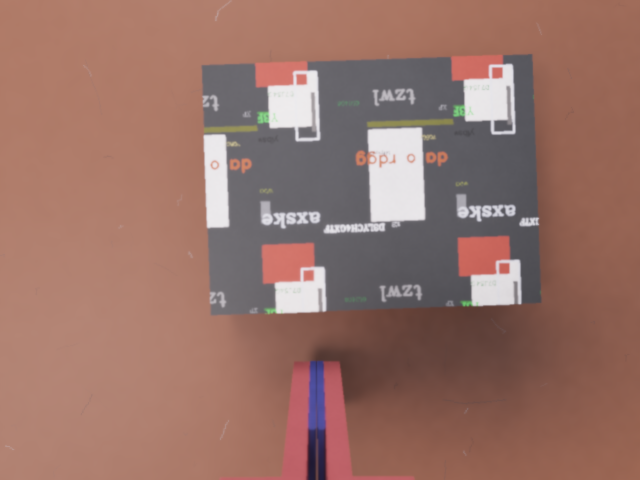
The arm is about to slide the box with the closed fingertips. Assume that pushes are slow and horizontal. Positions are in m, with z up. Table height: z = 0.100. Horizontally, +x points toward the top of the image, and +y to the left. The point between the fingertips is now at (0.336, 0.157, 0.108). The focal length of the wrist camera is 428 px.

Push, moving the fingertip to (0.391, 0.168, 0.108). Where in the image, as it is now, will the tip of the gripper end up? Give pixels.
(281, 219)

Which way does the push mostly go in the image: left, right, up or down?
up

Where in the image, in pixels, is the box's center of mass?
(367, 189)

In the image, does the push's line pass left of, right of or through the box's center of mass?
Left of it

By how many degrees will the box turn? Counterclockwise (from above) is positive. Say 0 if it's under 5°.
-28

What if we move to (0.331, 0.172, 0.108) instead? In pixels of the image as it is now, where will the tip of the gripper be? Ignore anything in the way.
(269, 404)

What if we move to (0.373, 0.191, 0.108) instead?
(211, 274)

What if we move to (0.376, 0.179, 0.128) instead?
(236, 270)

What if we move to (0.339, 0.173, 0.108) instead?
(267, 378)
